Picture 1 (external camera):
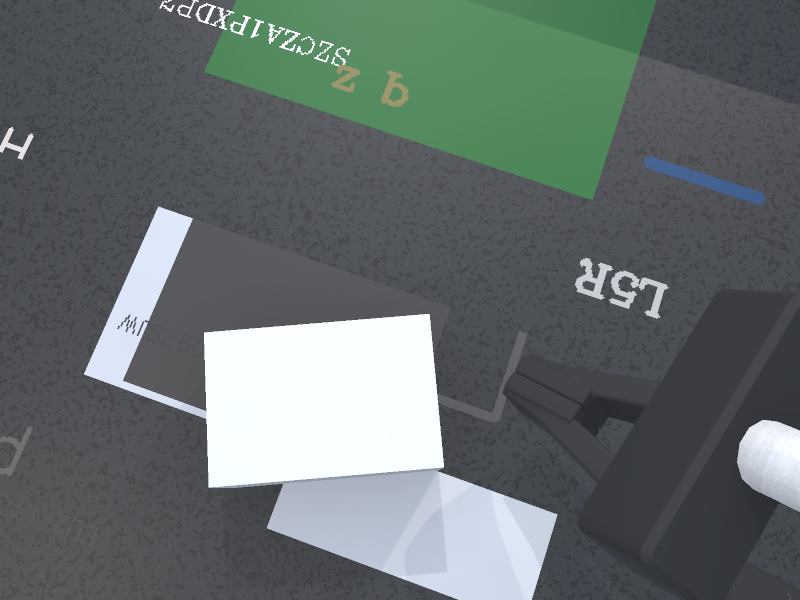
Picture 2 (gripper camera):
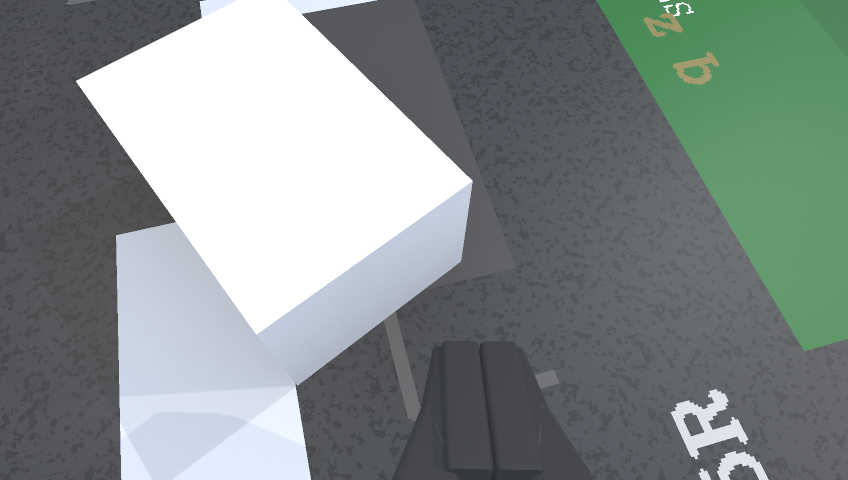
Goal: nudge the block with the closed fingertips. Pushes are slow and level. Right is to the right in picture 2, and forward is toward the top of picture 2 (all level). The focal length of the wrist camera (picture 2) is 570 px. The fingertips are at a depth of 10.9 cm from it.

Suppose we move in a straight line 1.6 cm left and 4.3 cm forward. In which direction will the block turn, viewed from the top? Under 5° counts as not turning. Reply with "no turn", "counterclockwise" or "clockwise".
counterclockwise
